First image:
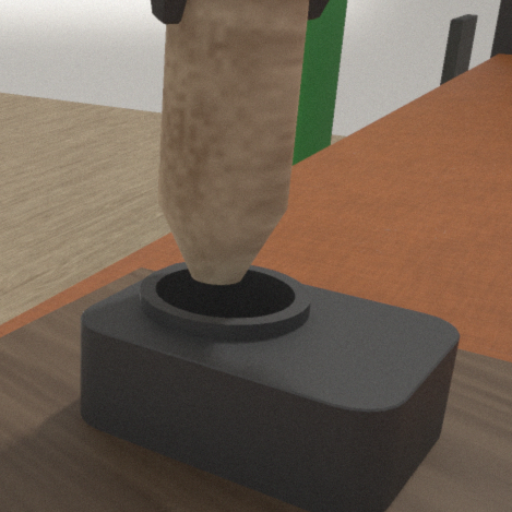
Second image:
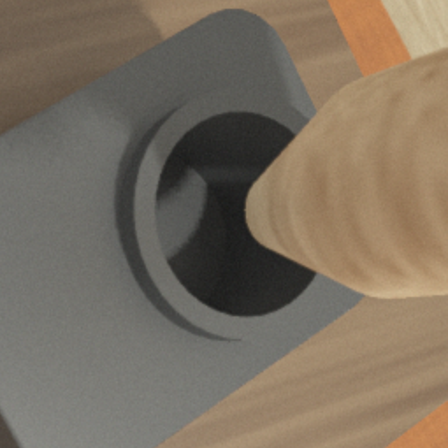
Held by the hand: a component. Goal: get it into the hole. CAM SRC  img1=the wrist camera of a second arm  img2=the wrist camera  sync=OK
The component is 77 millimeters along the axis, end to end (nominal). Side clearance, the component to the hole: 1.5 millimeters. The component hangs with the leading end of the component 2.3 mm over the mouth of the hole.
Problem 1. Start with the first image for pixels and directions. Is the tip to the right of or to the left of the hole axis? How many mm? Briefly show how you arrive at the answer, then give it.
Tip at [216, 276], hole at [224, 290]
Gap along the axis ≈ 2.3 mm
Pushed straight in, it lands at [215, 285]
Its miss has a component of 9.2 px left
Scale that way ≈ 4.13 px/mm
Offset = 9.2 / 4.13 = 2.2 mm
=> Left, 2.2 mm
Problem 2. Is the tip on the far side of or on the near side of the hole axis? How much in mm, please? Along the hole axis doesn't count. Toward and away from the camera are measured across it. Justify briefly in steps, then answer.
The first image: tip at [216, 276], hole at [224, 290]
The second image: tip at [276, 211], hole at [245, 214]
Let g be the gap along the axis, d the offset away from the first image's camera, and s the offset to the right in the first image
s ≈ -2.2 mm
In the first image it looks 3.3 mm out along the axis: 0.93 g + 0.37 d = 3.3
In the second image it looks 0.8 mm across the axis (down is positive): 0.73 d + 0.69 s = 0.8
Solving: g = 2.3 mm, d = 3.2 mm
=> Far side, 3.2 mm
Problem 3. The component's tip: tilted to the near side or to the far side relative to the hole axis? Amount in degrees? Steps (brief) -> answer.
Tip at [216, 276]
50 mm back along its center line: [232, 64]
If it were straight, that would be at [231, 65]
The difference has a component of 1.3 px to the far side
At about 0.62 px/mm, that's 1.3 / 0.62 = 2.1 mm
Its tail end leans asin(2.1 / 50) = 2° that way, so its tip points to the near side
=> Near side, 2°
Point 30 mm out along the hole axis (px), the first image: [233, 168]
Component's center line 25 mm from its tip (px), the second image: [439, 176]
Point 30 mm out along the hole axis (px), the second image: [431, 165]
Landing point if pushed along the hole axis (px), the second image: [265, 213]
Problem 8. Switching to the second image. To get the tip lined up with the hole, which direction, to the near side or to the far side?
Near side
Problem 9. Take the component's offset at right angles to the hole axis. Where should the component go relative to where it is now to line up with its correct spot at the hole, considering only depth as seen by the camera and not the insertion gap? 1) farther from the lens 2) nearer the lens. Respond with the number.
2
